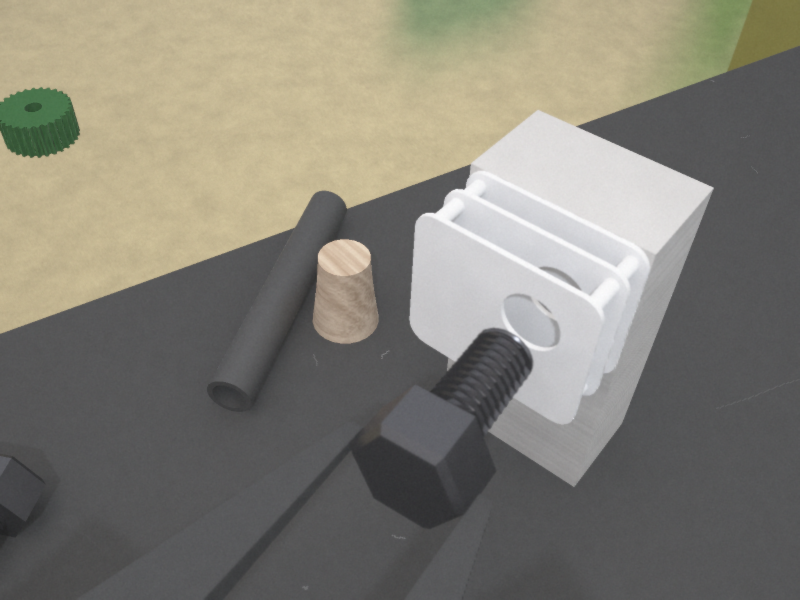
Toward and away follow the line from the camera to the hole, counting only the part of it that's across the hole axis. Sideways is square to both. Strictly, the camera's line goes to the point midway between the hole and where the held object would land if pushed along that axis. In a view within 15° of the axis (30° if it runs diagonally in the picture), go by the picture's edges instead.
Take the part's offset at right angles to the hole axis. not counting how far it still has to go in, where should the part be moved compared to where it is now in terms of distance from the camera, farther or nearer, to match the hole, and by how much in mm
nearer, 3.5 mm
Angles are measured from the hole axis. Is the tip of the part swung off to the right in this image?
No.
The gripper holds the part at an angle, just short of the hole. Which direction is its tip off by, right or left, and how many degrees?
Left, 4 degrees
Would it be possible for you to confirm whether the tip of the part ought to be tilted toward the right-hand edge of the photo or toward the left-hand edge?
It ought to be tilted toward the right-hand edge.
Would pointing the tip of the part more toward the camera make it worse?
No
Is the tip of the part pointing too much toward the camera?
No
